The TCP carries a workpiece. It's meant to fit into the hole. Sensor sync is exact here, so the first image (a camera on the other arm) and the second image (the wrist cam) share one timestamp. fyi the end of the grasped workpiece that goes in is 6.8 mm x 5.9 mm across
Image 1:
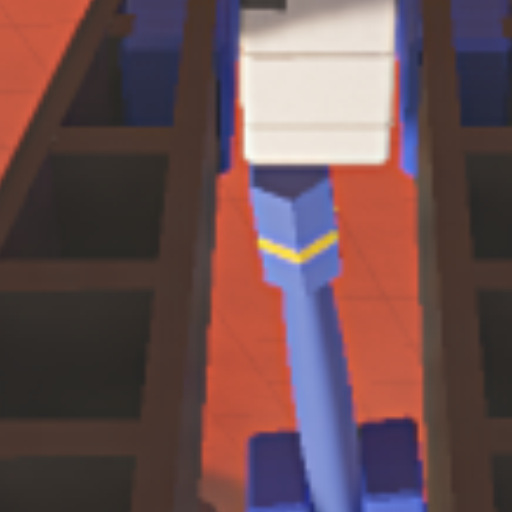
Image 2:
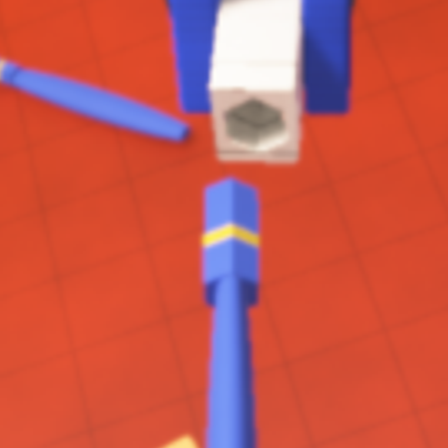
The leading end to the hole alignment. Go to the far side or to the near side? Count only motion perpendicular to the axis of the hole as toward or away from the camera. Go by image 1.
near side
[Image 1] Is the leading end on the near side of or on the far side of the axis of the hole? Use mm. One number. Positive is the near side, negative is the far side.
-1
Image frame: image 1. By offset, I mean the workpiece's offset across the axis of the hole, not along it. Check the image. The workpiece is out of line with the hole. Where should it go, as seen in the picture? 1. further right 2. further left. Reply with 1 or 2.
1
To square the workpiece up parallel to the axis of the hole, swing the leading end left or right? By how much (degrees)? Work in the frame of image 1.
right, 4°
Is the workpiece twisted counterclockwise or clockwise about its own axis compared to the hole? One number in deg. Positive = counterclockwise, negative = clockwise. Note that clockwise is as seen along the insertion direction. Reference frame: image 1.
-4
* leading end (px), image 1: [288, 163]
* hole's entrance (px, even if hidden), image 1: [318, 94]
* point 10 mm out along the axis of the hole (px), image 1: [317, 172]
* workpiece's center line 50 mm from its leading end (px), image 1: [331, 453]
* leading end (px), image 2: [231, 199]
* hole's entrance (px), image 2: [255, 125]
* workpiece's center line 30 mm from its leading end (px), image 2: [232, 417]
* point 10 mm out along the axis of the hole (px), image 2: [249, 188]
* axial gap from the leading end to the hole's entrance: 11 mm
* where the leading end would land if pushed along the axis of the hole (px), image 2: [238, 132]
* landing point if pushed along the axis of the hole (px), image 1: [287, 80]
